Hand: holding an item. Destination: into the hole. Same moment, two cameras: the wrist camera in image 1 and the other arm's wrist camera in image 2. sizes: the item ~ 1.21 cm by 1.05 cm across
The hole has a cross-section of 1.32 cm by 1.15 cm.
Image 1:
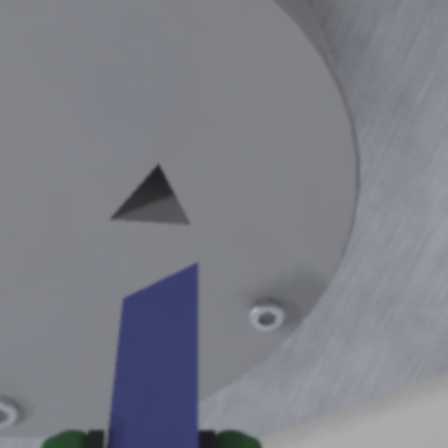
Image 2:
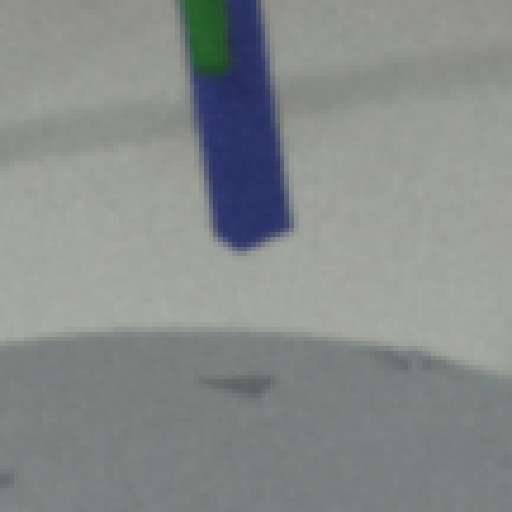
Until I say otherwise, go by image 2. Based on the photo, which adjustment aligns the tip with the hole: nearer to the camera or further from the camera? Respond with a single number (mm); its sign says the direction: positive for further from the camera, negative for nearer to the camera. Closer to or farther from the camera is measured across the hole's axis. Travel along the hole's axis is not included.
-1.6
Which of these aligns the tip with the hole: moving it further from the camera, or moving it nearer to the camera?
Nearer
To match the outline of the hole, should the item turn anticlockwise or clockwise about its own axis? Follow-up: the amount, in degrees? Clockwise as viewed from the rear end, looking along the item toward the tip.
23.5° anticlockwise
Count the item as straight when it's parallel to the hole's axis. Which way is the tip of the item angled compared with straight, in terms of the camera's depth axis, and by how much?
Away from the camera, 3.5°
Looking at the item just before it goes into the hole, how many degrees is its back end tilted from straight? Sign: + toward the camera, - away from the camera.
+3.5°
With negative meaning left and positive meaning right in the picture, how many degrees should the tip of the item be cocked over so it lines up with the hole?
-9.5°
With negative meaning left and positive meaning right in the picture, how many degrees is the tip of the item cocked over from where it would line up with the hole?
9.5°
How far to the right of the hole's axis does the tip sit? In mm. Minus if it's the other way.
+0.4
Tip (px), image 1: (172, 299)
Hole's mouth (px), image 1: (153, 202)
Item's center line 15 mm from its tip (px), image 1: (170, 369)
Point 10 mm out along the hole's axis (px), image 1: (156, 245)
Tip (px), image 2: (249, 240)
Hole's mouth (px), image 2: (243, 385)
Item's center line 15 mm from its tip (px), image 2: (234, 140)
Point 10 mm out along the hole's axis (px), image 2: (244, 318)
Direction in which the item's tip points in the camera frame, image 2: [0.16, 0.97, 0.18]
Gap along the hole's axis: 21.3 mm
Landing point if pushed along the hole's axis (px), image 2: (245, 382)
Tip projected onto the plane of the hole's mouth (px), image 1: (163, 202)
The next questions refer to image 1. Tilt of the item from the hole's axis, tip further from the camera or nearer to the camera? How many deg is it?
9.1° further
